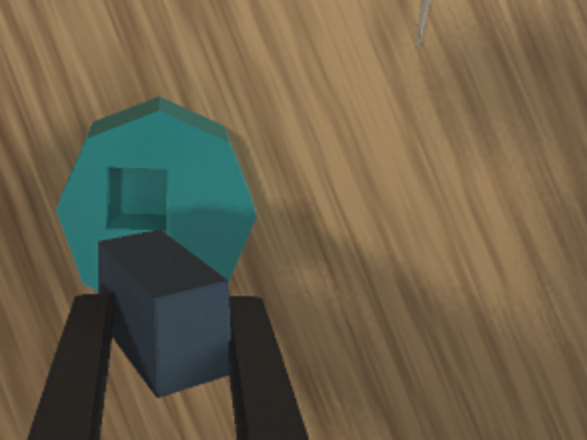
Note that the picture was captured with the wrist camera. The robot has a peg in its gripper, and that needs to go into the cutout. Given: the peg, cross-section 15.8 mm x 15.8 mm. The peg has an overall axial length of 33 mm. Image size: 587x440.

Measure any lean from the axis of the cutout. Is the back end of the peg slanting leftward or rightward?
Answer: It slants rightward.
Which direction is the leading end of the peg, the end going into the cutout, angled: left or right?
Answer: left
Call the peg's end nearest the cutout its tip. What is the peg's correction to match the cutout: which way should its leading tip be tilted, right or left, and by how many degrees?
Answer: Right, 23 degrees
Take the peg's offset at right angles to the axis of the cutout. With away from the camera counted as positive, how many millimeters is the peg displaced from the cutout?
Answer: 1.0 mm
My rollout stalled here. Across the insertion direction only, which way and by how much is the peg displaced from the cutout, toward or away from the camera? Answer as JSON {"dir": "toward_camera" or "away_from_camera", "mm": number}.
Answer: {"dir": "away_from_camera", "mm": 1.0}
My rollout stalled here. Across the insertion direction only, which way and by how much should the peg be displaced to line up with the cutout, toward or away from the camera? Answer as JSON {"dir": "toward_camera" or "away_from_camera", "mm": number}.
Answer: {"dir": "toward_camera", "mm": 1.0}
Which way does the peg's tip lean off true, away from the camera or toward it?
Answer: Away
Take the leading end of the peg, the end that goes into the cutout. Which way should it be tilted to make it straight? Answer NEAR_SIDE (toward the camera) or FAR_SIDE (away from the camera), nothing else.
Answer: NEAR_SIDE
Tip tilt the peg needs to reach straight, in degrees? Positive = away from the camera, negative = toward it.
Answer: -14°
